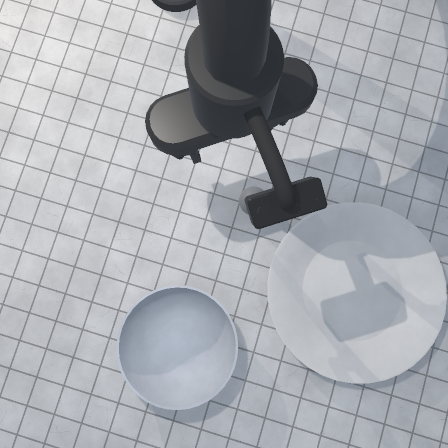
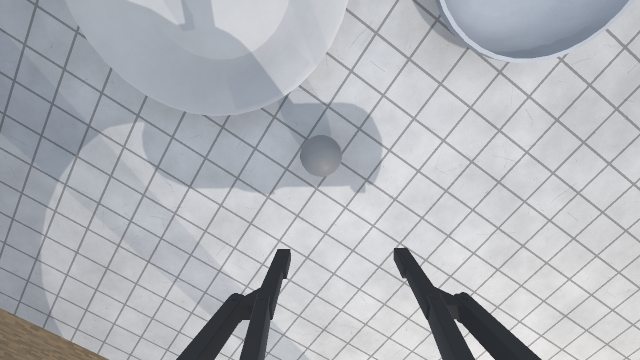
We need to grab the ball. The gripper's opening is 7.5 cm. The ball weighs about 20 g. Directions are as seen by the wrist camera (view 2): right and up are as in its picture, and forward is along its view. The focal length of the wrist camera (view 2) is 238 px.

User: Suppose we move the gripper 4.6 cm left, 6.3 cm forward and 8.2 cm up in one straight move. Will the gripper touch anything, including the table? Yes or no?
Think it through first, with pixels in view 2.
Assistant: Path of the gripper's tip: (341, 253) to (290, 151)
Height above the table: 9.2 cm to 0.9 cm
After 9.0 cm, a finger hits the ball at (338, 163).
Answer: Yes

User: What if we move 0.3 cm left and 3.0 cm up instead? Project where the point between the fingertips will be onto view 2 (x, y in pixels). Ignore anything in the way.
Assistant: (338, 212)

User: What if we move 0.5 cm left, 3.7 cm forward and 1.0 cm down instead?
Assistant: (332, 251)

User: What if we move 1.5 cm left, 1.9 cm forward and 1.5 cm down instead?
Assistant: (321, 264)

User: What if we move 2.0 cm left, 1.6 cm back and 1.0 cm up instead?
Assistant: (313, 246)

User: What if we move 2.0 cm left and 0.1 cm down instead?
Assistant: (314, 255)

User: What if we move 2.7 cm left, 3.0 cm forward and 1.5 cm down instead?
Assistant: (307, 260)

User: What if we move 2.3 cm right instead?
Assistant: (373, 253)

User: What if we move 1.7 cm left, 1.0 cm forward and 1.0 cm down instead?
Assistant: (319, 263)
